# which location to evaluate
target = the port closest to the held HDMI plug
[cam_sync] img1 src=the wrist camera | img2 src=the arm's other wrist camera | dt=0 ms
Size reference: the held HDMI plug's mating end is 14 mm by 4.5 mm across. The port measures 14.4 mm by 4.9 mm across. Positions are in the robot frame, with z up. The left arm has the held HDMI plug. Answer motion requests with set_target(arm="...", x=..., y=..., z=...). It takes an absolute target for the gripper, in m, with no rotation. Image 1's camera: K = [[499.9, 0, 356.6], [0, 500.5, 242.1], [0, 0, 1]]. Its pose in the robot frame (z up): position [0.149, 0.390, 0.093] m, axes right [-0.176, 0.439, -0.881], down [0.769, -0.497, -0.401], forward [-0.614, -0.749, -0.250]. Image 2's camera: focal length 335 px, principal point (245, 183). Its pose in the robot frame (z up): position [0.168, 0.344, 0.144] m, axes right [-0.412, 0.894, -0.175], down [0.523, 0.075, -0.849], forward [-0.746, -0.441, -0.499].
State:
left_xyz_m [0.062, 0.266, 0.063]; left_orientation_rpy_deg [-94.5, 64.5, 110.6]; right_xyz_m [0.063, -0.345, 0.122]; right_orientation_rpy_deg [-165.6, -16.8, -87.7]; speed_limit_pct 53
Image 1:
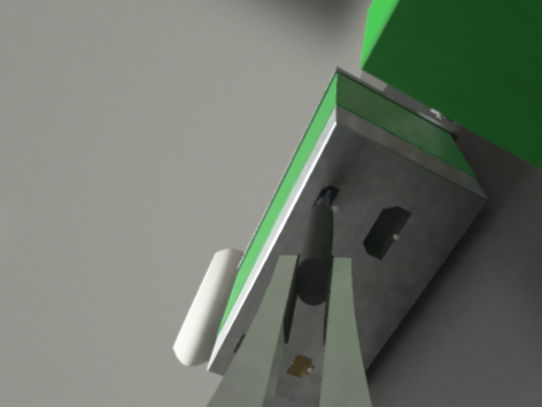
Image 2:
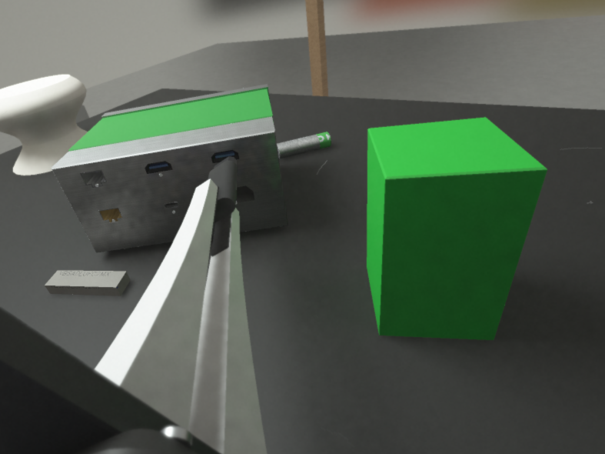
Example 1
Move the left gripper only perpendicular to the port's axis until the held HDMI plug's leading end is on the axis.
set_target(arm="left", x=0.062, y=0.266, z=0.063)
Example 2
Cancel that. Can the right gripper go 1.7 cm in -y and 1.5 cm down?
set_target(arm="right", x=0.063, y=-0.362, z=0.107)
